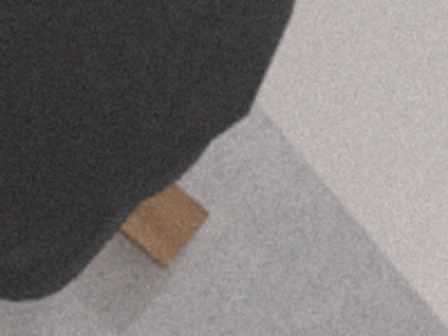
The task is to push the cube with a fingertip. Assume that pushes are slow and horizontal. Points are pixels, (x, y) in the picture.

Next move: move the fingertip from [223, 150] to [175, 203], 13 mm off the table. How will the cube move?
It slides along with almost no turn.
